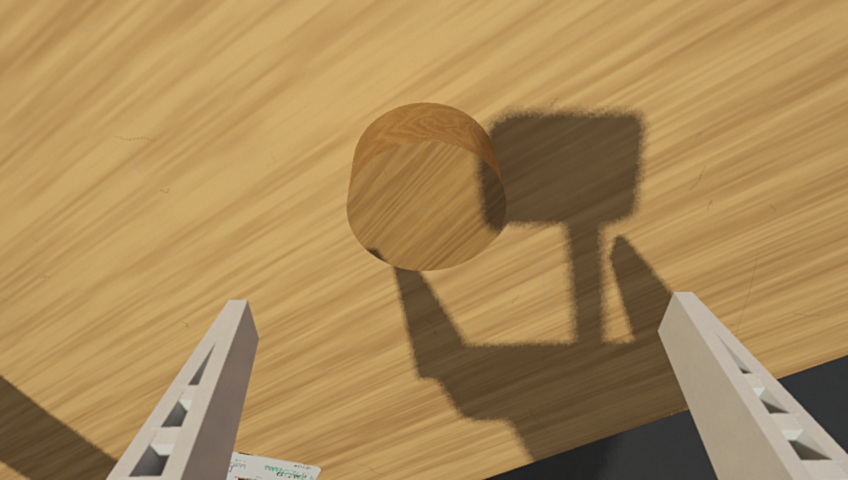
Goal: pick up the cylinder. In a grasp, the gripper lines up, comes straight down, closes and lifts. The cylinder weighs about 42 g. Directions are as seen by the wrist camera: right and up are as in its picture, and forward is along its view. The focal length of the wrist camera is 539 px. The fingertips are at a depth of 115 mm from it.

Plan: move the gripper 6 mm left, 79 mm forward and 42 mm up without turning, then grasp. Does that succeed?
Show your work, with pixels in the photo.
Open fingertips: (307, 170) and (552, 167)
Their height above the table: 16 mm
Way in: clear.
The fingers overlap it by 13 mm from their tips.
Width at the pads: 54 mm
Once gripped, the pads press on it about 5° from head-on.
Weight: about 42 g
Center of mass: (425, 189), 10 mm horizontally from the middle of where it's gripped
The pads can hold that.
Answer: Yes
